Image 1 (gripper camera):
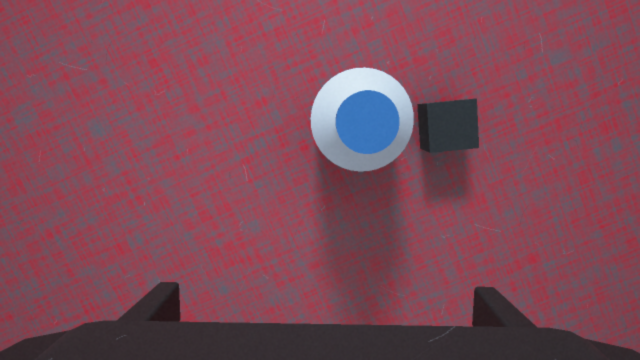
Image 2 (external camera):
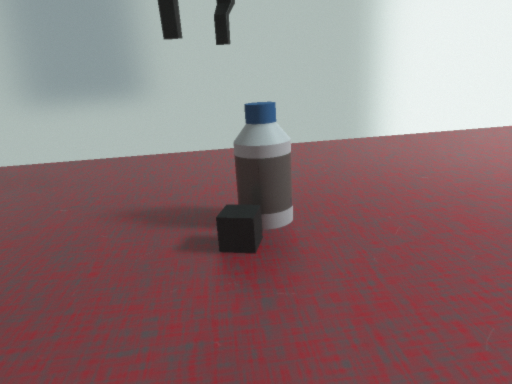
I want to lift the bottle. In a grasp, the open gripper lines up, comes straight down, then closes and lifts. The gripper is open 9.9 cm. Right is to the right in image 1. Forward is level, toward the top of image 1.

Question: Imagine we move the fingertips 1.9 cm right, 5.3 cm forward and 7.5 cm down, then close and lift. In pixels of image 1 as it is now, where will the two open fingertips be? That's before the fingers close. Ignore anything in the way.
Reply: [263, 133] and [469, 135]

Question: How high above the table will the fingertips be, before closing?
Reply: 9.3 cm

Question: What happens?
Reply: It's held firmly, and lifts cleanly.
